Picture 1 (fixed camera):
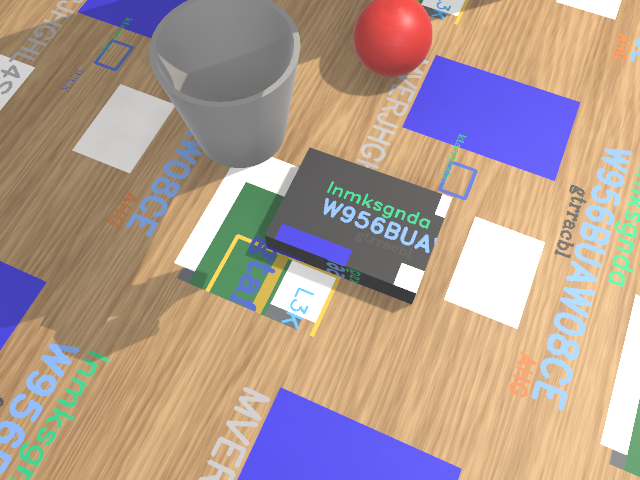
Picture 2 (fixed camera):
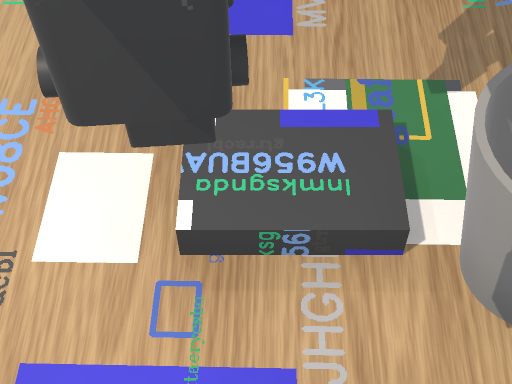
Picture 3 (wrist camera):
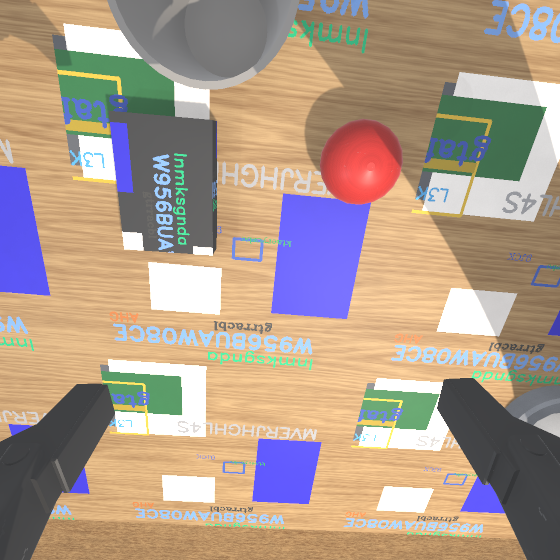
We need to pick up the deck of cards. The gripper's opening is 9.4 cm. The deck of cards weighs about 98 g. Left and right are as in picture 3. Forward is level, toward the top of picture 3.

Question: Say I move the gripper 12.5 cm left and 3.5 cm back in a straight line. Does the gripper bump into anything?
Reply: No.
